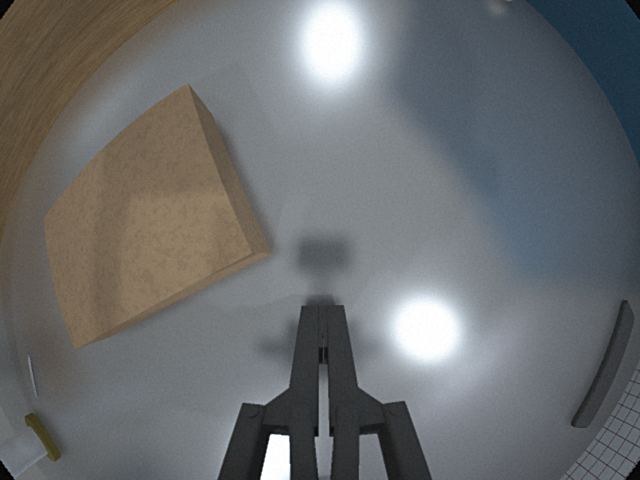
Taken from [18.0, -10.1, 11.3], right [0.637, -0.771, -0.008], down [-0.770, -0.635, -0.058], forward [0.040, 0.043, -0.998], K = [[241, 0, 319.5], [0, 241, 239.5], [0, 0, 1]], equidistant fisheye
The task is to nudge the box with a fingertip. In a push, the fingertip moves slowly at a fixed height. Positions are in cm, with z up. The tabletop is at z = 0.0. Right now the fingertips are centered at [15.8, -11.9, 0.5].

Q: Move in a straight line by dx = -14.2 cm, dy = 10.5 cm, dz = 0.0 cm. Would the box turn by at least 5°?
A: No.

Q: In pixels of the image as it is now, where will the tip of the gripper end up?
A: [87, 346]

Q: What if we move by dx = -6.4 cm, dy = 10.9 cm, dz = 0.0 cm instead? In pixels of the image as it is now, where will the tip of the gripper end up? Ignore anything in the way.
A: [115, 264]

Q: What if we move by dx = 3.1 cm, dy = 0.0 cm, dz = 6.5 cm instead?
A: [428, 274]

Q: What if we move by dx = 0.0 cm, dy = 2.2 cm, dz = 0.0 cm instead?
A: [284, 285]

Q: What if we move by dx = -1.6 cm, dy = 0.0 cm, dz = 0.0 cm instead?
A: [301, 340]

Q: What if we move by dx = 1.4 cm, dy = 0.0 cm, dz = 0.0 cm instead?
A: [343, 292]
